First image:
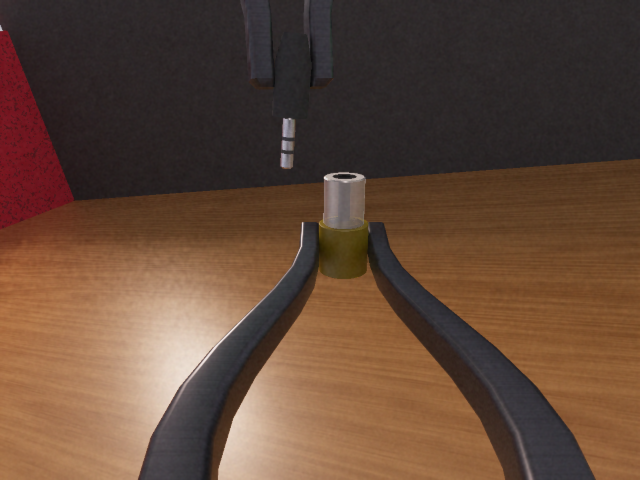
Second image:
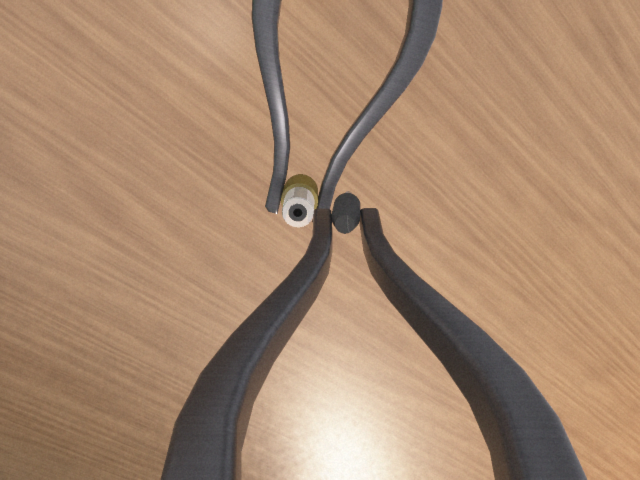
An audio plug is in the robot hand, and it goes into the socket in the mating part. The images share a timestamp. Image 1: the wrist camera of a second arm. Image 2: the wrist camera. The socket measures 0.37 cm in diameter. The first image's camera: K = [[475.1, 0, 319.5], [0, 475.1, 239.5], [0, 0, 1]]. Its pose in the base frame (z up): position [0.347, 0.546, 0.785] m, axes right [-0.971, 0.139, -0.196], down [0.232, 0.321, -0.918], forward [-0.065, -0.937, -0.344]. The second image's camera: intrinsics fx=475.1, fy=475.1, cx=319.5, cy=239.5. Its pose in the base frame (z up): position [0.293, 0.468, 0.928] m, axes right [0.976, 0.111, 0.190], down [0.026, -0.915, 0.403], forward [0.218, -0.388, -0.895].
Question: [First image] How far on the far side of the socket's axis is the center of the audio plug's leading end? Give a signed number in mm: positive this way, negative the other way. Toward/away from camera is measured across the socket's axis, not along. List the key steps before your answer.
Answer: The first image: tip at (286, 168), socket at (344, 176)
The second image: tip at (348, 195), socket at (297, 212)
Let g be the gap along the axis, d the offset away from the first image's camera, and s the offset to the right in the first image
s ≈ -17.1 mm
In the first image it looks 2.2 mm out along the axis: 0.98 g + 0.21 d + 0.01 s = 2.2
In the second image it looks -9.4 mm out along the axis: 0.33 g + 0.94 d - 0.09 s = -9.4
Solving: g = 5.3 mm, d = -13.5 mm
Answer: -13.5
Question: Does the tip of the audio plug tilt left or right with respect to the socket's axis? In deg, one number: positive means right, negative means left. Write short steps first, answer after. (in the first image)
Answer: Tip at (286, 168)
30 mm back along its center line: (293, 52)
If it were straight, that would be at (283, 52)
The difference has a component of 10.3 px right
At about 3.89 px/mm, that's 10.3 / 3.89 = 2.6 mm
Its back end leans asin(2.6 / 30) = 5° that way, so its tip points left
Answer: -5
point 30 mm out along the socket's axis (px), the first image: (346, 73)
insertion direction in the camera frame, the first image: [0.00, 0.94, 0.34]
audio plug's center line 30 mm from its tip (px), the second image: (345, 219)
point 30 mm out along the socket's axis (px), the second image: (293, 241)
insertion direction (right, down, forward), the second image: [0.00, -0.38, 0.93]
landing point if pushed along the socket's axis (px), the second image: (347, 191)
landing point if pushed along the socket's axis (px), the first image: (286, 186)
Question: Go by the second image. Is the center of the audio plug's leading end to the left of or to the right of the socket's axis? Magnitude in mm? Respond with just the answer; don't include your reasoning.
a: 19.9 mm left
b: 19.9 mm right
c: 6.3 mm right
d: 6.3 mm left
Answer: b
